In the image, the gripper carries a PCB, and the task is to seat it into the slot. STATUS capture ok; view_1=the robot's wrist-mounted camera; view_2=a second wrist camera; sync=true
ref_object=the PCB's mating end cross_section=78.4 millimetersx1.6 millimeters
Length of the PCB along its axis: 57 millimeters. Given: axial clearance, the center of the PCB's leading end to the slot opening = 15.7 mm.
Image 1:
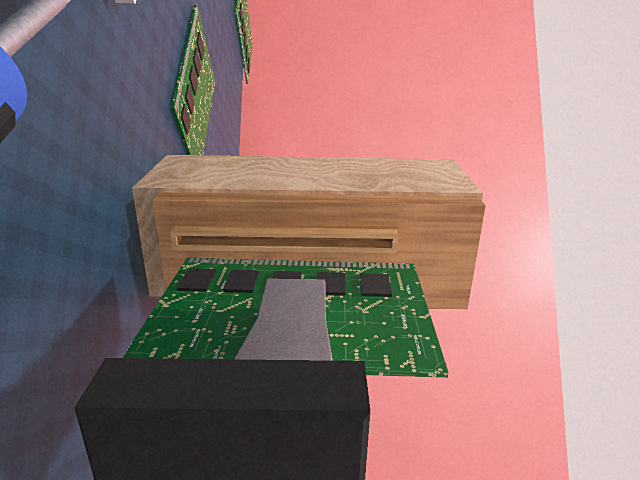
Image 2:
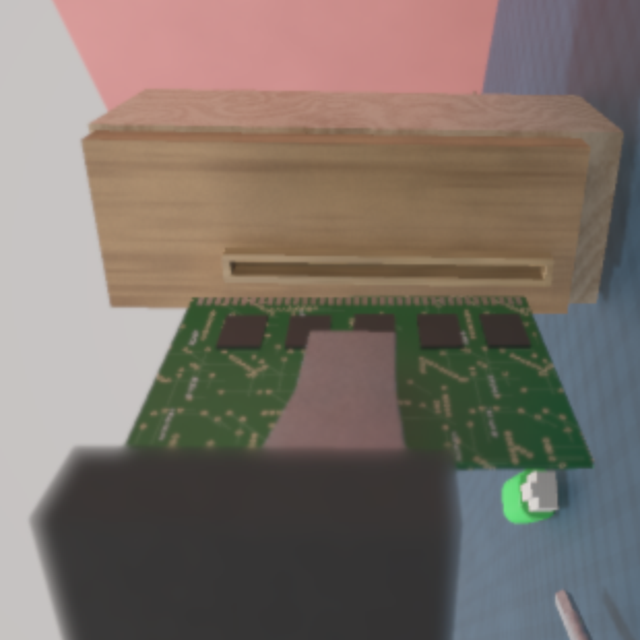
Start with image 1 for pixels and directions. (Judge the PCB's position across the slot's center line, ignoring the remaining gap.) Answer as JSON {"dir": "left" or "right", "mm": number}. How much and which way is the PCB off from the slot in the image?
{"dir": "right", "mm": 6}
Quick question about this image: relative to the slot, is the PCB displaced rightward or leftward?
It's displaced rightward.
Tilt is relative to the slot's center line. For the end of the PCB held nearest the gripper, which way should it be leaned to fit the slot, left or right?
right
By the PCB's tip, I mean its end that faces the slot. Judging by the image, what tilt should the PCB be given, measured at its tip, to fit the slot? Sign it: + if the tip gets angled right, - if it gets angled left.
-2°
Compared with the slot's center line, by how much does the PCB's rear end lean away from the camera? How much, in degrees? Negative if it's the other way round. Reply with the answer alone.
-1
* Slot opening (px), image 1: [284, 242]
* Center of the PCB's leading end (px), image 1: [300, 262]
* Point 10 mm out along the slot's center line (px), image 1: [282, 254]
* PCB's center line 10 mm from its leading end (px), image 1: [297, 276]
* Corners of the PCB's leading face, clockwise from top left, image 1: [192, 257], [408, 263], [408, 267], [192, 261]
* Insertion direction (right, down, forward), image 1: [0.00, -0.43, 0.90]
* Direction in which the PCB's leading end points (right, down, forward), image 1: [0.03, -0.40, 0.92]
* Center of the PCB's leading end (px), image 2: [360, 299]
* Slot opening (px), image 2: [387, 271]
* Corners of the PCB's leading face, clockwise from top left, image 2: [199, 296], [518, 296], [517, 302], [200, 302]
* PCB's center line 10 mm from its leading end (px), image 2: [359, 321]
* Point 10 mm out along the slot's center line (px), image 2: [387, 288]
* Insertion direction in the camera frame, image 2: [0.00, -0.43, 0.90]
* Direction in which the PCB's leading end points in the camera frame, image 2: [-0.03, -0.45, 0.89]
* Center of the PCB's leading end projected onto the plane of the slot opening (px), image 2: [362, 270]
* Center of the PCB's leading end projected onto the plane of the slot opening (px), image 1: [301, 242]
